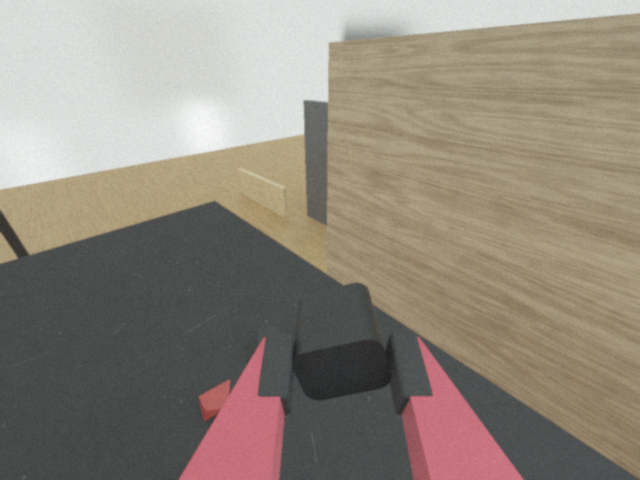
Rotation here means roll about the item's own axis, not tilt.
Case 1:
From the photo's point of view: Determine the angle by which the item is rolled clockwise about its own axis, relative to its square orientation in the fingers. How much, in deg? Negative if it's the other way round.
-16

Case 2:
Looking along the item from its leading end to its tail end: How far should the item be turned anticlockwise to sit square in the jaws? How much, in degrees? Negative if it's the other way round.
16
